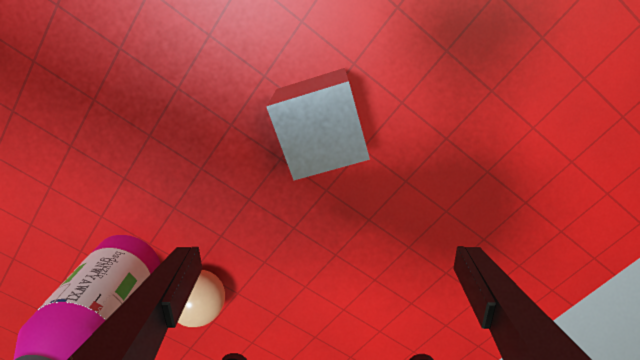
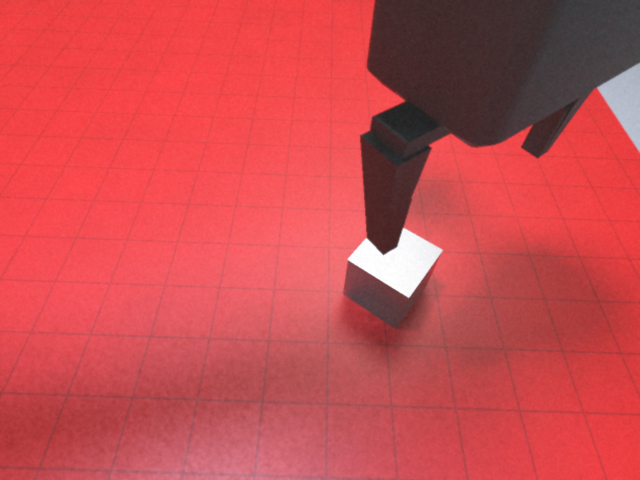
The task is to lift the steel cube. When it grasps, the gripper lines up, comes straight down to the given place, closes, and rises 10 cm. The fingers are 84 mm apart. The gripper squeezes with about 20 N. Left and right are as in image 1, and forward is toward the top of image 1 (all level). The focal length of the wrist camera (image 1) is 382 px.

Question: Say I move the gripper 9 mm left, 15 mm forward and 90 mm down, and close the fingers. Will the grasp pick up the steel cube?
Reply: Yes

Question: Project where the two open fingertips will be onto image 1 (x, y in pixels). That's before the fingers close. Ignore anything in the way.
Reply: (231, 131) and (389, 130)

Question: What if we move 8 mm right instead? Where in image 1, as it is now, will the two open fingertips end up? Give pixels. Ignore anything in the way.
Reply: (226, 257) and (480, 257)

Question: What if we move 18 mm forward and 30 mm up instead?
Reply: (154, 272) and (504, 272)

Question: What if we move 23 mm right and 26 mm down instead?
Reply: (278, 217) and (492, 216)

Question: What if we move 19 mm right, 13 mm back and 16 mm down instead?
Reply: (266, 259) and (486, 259)
